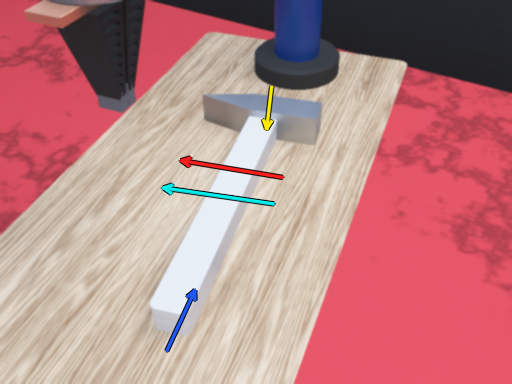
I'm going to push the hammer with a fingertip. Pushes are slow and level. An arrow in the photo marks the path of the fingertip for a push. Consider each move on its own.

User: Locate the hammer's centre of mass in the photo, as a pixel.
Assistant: (266, 126)

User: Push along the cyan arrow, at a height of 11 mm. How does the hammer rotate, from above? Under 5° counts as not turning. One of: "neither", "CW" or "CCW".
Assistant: CW

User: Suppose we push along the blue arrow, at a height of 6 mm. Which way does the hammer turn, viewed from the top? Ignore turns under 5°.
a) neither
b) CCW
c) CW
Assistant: a
